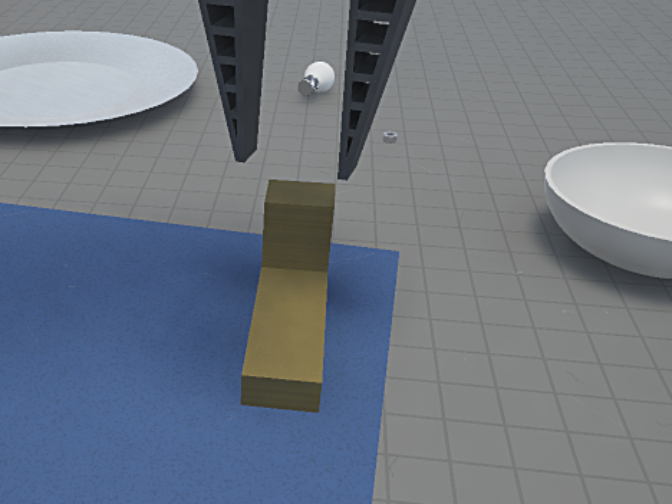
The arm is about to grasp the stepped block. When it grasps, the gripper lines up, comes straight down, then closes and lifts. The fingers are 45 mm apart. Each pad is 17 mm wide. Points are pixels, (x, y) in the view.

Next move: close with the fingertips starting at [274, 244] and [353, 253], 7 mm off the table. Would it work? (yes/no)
no
